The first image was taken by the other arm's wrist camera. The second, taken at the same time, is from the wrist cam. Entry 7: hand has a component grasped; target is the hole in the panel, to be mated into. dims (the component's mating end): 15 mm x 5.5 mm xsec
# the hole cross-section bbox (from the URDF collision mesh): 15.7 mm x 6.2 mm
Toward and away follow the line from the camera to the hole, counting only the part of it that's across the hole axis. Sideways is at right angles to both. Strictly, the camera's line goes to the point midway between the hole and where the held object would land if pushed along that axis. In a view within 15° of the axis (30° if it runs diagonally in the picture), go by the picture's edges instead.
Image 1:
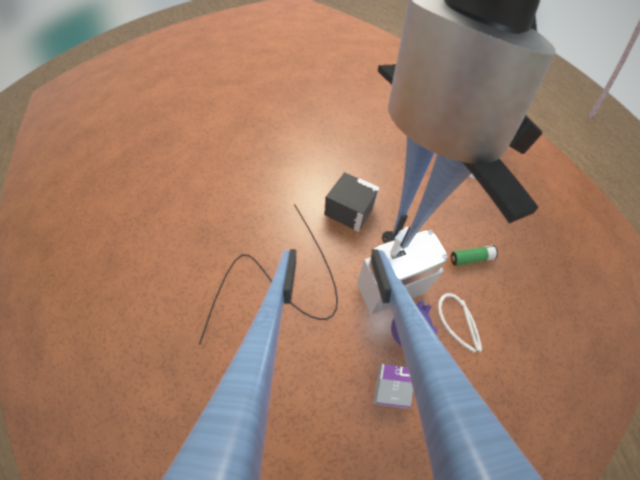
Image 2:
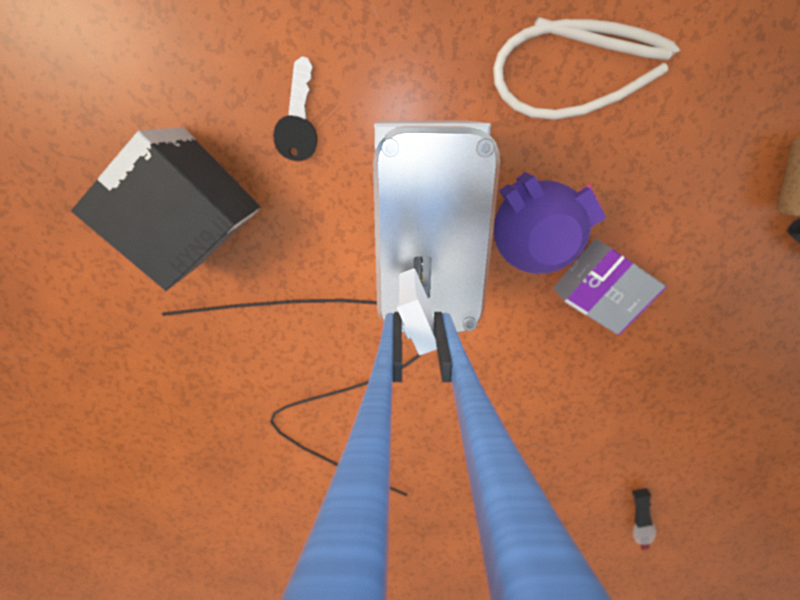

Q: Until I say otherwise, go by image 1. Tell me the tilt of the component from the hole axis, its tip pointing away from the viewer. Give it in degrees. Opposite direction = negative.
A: 0
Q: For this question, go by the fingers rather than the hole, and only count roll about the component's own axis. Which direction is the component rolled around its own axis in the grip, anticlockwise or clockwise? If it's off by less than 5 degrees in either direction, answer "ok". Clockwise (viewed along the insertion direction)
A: anticlockwise
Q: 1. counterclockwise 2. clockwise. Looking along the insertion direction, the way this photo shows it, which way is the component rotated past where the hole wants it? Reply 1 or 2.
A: 1
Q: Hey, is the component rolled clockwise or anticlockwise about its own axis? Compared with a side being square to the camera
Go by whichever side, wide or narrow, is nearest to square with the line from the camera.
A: clockwise
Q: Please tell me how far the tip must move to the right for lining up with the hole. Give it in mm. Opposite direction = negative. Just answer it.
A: 3
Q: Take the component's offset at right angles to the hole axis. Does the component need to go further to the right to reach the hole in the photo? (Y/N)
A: Y
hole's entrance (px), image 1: x=398, y=254
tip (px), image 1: x=396, y=249
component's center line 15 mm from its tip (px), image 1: x=400, y=241
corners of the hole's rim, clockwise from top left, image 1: x=389, y=254, x=404, y=249, x=407, y=254, x=392, y=259
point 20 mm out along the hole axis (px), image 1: x=404, y=242
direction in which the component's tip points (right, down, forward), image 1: [-0.03, 0.53, 0.85]
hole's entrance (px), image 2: x=422, y=277
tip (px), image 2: x=415, y=290
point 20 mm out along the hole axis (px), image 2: x=425, y=303
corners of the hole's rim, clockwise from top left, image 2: x=413, y=256, x=431, y=256, x=430, y=298, x=413, y=298
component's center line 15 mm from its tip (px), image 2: x=417, y=310
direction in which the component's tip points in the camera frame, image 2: [0.00, -0.43, 0.90]
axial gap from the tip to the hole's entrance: 5 mm
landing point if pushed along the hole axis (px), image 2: x=414, y=283
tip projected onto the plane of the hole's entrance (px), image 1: x=395, y=252
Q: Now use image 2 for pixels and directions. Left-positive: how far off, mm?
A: 3 mm
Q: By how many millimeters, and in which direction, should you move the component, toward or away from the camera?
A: 2 mm toward the camera
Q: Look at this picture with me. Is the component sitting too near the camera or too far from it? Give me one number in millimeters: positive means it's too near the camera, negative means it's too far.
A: -2 mm
